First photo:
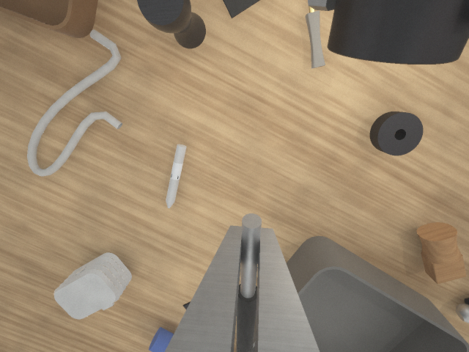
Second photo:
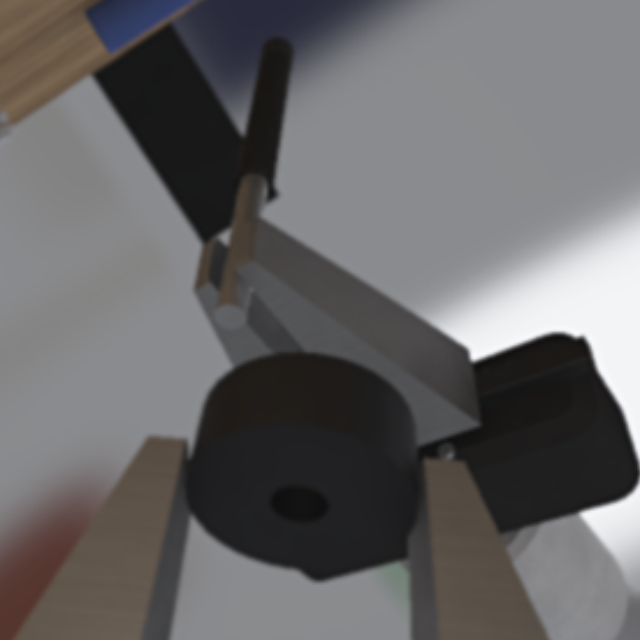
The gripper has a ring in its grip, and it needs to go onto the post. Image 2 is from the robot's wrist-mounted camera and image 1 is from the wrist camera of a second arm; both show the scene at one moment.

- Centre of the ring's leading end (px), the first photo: (387, 51)
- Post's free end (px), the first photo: (251, 220)
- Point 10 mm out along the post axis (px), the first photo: (252, 202)
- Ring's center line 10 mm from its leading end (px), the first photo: (401, 8)
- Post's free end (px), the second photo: (230, 317)
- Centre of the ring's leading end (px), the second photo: (307, 429)
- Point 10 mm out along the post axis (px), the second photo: (224, 347)
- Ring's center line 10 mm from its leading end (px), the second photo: (301, 481)
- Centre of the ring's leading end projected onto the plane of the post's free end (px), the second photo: (322, 207)
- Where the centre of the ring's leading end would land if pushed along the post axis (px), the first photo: (336, 200)
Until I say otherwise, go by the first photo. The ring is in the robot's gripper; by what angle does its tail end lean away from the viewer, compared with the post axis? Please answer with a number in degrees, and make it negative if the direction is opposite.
3
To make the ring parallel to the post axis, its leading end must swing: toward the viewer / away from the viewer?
Away
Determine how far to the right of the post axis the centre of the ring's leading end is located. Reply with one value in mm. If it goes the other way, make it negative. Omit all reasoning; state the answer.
30.9
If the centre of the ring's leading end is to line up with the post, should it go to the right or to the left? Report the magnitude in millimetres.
Left, 30.9 mm
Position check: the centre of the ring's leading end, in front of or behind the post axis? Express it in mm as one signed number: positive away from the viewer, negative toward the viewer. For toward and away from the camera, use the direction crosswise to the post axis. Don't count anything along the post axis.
22.4
